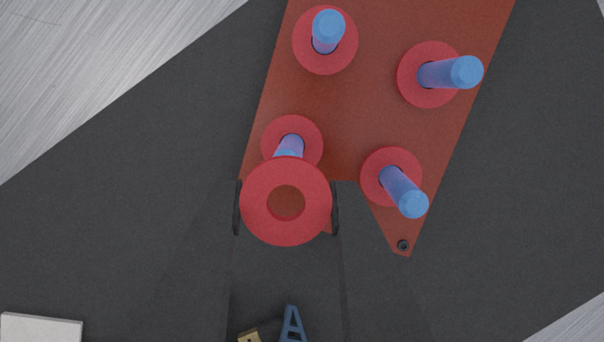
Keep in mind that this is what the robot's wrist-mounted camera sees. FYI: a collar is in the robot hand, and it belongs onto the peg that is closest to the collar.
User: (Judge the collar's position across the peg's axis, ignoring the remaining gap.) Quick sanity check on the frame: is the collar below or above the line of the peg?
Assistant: Below

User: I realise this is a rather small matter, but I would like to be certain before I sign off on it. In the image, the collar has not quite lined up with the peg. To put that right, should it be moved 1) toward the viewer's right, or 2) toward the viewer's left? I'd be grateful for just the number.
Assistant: 2
